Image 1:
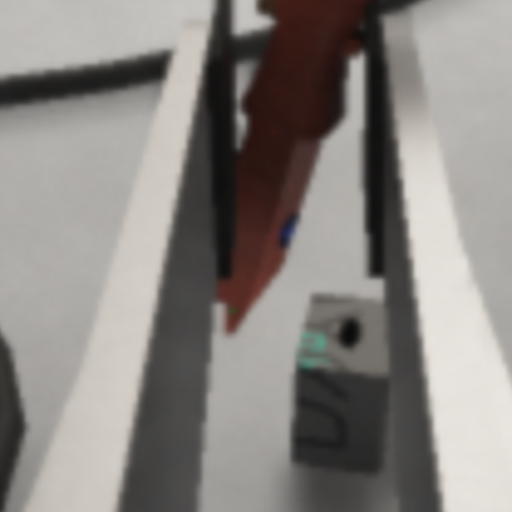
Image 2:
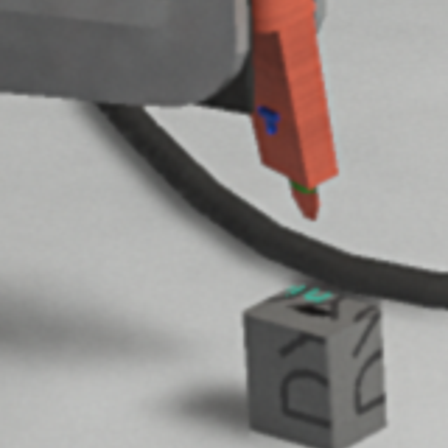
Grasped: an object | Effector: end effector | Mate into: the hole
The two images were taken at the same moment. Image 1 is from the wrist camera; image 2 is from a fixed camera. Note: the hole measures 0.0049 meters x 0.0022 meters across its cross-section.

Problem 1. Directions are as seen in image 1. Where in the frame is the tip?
(231, 329)

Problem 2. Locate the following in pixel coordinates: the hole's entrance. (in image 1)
(350, 332)

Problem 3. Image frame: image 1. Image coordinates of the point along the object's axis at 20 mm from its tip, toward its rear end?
(278, 161)

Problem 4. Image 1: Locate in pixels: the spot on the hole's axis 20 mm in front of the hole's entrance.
(362, 168)

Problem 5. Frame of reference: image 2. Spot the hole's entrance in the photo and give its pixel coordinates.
(311, 310)

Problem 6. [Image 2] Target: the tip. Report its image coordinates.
(309, 216)

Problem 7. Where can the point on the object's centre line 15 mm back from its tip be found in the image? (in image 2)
(285, 97)

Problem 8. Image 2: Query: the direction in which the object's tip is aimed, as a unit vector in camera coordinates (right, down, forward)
[0.07, 0.78, 0.62]

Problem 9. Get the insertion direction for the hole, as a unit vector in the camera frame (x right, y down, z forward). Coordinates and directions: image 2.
[-0.02, 0.88, 0.48]

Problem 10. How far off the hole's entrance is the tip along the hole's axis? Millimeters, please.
5 mm

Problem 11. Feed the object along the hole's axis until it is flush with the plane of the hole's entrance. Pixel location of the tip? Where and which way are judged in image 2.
(312, 262)

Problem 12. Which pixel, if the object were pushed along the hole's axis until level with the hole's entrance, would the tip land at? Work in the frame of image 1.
(230, 372)

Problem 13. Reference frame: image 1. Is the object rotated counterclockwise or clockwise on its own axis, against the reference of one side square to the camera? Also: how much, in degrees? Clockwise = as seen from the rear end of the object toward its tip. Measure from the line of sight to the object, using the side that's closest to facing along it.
Can't tell exactly from this view: somewhere between 24° clockwise and 17° counterclockwise. I'd look again from closer, or from another side.

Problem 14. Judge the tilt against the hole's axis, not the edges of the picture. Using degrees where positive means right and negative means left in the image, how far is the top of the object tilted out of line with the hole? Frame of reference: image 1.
11°

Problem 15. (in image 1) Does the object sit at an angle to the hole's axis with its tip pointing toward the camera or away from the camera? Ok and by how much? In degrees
1° away

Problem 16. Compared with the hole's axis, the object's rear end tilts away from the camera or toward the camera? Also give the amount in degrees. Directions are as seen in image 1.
1° toward

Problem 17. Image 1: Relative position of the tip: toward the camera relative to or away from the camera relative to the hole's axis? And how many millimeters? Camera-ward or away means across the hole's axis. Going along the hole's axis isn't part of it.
7 mm toward

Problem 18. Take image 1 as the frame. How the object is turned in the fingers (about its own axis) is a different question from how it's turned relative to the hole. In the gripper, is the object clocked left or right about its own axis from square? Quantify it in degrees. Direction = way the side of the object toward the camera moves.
22° left

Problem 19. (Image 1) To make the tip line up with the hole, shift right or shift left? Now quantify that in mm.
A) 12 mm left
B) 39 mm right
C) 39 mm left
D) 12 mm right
D

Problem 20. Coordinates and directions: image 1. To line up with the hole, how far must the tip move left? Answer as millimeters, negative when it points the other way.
-12

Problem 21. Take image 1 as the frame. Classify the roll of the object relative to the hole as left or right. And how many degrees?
13° left

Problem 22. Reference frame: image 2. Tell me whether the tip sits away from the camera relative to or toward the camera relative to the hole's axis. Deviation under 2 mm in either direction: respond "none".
Away

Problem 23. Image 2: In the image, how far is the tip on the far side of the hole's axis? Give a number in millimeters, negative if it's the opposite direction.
14
